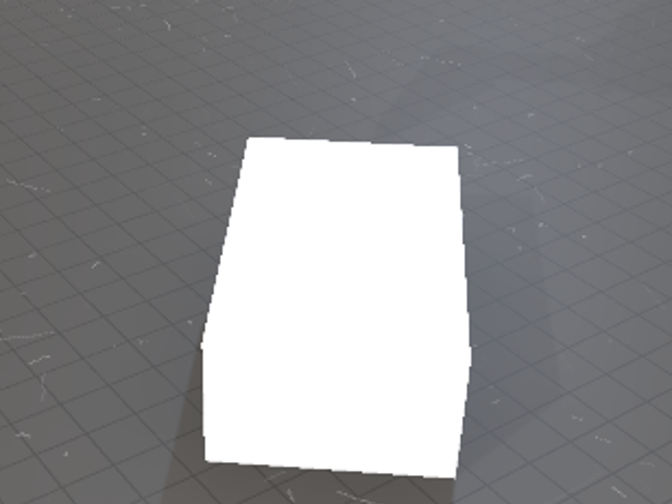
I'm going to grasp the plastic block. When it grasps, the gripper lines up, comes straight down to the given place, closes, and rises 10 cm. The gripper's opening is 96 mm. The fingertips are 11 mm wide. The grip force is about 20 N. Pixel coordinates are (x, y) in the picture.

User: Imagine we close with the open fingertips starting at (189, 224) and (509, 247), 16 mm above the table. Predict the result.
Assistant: It's held firmly, and lifts cleanly.
